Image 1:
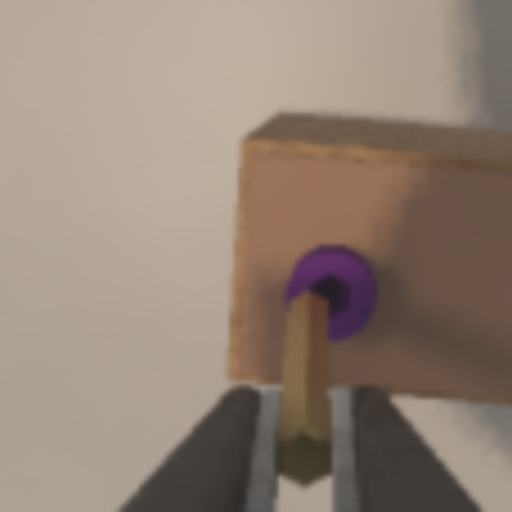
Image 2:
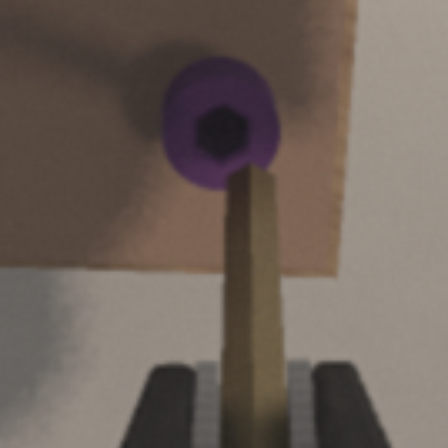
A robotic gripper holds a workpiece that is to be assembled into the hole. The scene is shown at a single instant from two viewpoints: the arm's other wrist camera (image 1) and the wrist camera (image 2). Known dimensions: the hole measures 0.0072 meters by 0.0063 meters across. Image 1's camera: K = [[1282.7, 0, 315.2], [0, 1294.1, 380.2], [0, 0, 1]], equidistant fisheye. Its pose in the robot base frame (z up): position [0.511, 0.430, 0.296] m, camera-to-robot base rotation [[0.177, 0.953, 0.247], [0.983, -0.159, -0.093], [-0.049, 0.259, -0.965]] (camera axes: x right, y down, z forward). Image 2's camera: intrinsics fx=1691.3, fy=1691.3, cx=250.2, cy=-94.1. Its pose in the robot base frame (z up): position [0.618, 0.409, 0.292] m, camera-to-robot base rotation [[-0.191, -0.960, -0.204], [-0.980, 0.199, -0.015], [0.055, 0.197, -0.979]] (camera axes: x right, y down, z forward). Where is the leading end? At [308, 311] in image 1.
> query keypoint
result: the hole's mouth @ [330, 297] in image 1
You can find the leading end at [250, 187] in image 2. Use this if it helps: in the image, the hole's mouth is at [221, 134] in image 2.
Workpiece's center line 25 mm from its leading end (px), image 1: [307, 352]
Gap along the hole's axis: 16 mm

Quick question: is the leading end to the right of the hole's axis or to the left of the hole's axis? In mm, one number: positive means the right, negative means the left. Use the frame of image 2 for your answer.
3

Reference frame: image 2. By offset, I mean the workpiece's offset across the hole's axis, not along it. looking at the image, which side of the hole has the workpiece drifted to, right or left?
right
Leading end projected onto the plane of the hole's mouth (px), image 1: [313, 291]
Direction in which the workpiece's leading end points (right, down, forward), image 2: [-0.01, -0.20, 0.98]
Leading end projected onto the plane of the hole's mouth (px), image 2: [243, 141]
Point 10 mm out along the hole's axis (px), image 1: [328, 310]
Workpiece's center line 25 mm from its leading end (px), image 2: [251, 278]
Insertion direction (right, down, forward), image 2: [-0.06, -0.20, 0.98]

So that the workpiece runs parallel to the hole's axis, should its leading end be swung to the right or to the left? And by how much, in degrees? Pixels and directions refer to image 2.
3° left
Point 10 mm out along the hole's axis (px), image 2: [224, 162]

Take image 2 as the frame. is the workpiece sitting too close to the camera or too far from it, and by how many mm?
too far from the camera, 1 mm

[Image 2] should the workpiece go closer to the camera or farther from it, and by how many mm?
closer to the camera, 1 mm

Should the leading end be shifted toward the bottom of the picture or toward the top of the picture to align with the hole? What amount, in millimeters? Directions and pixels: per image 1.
1 mm down

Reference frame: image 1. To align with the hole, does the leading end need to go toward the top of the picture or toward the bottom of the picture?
Down
